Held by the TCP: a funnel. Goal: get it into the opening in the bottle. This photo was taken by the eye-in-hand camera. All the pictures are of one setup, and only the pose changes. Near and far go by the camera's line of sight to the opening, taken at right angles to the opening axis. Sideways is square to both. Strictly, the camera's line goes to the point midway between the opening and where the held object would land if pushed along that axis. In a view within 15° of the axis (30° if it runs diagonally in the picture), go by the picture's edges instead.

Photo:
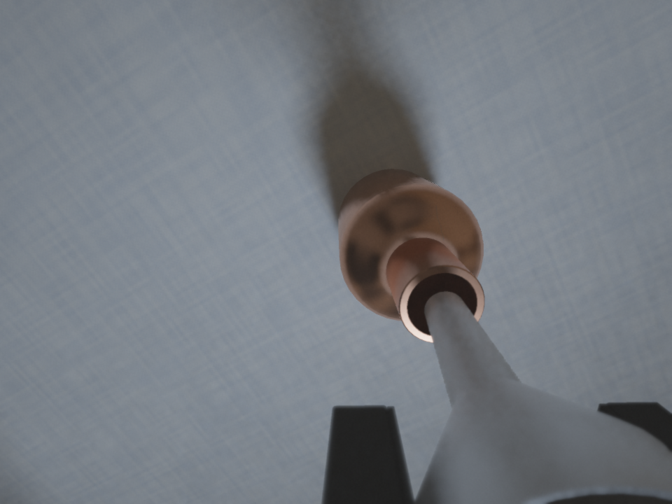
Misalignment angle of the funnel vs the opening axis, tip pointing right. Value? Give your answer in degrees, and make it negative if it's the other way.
3
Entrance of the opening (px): (442, 305)
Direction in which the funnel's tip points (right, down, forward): [0.05, -0.31, 0.95]

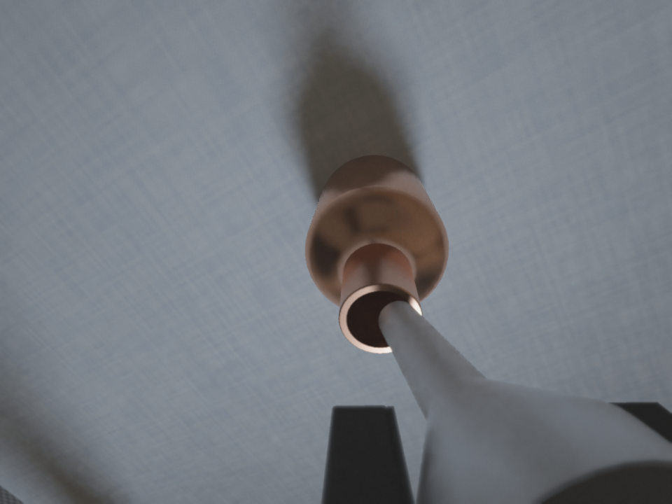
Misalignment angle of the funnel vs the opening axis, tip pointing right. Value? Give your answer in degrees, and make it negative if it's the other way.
-14
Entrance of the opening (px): (380, 320)
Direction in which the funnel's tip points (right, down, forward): [-0.15, -0.24, 0.96]

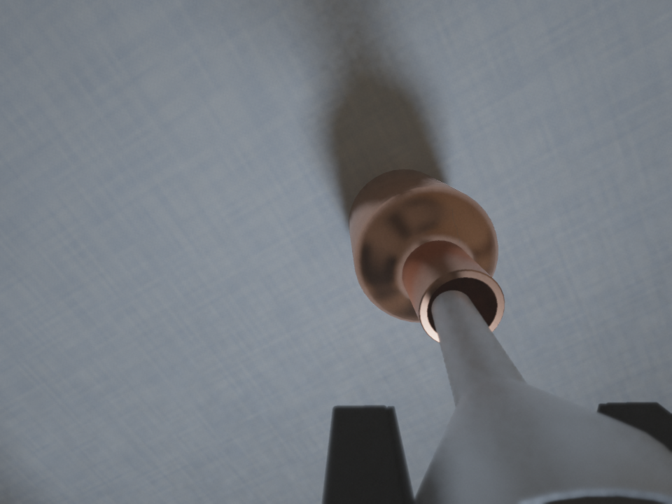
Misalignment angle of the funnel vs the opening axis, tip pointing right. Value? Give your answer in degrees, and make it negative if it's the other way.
4
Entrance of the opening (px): (462, 309)
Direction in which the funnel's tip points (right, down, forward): [0.08, -0.31, 0.95]

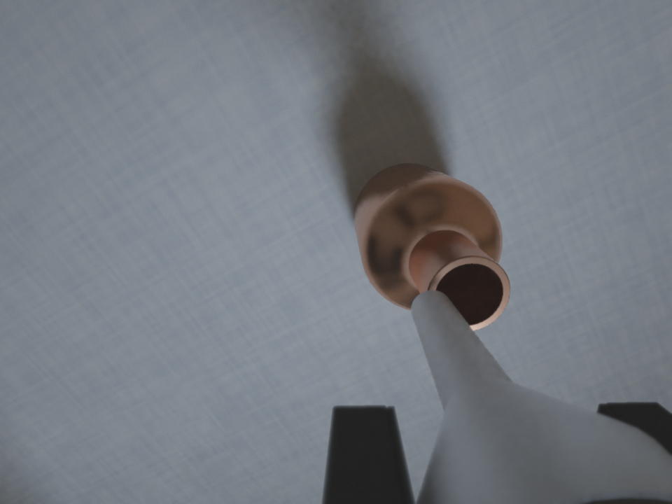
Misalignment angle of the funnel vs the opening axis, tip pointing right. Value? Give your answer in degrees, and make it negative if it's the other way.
0
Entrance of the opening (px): (468, 295)
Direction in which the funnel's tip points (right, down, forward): [0.00, -0.32, 0.95]

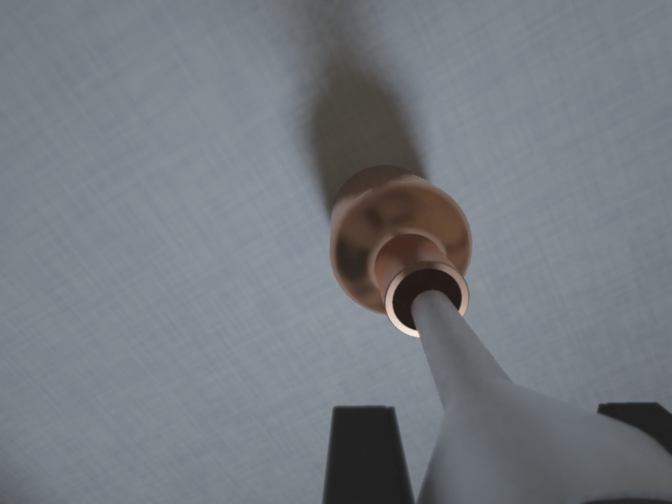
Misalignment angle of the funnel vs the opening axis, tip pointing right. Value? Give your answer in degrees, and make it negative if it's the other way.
0
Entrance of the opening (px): (426, 301)
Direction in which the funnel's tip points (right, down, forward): [0.00, -0.32, 0.95]

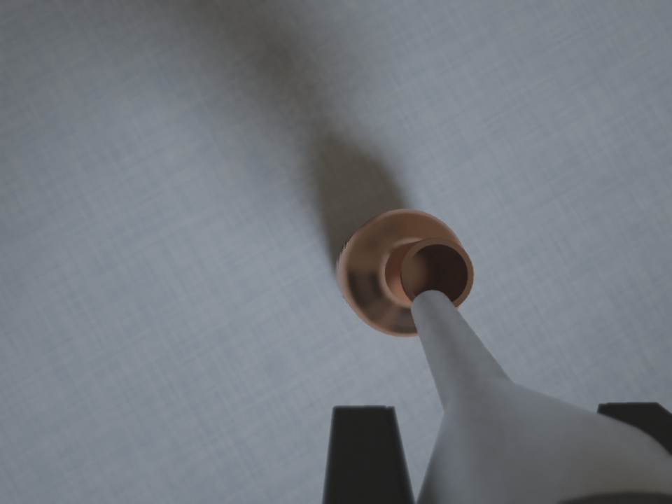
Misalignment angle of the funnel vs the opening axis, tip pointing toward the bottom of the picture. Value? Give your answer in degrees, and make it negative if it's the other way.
-21
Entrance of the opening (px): (437, 274)
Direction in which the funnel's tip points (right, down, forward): [0.00, -0.32, 0.95]

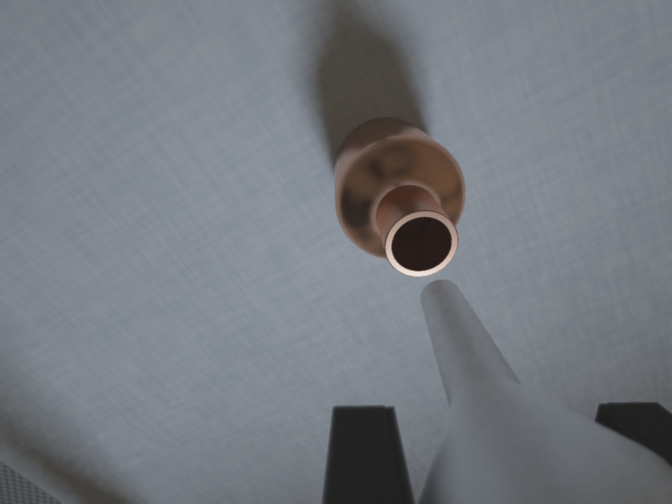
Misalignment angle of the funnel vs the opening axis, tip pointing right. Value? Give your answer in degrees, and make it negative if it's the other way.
0
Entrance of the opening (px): (421, 245)
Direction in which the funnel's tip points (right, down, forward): [0.03, -0.39, 0.92]

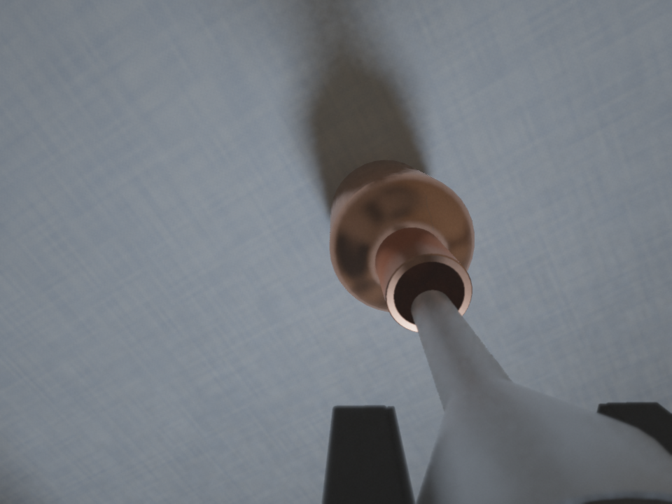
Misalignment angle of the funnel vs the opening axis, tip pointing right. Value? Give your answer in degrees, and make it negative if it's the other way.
0
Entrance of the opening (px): (429, 295)
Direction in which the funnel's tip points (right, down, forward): [0.00, -0.32, 0.95]
